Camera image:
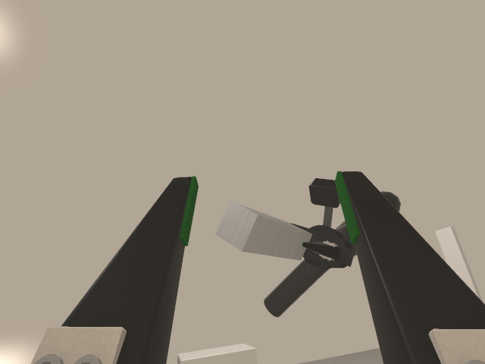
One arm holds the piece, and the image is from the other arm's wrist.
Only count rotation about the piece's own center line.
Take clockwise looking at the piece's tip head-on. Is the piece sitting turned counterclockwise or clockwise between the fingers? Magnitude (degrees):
clockwise, 8°
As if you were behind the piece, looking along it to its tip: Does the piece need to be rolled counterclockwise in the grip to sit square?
no
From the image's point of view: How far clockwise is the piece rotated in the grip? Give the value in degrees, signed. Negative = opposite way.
8
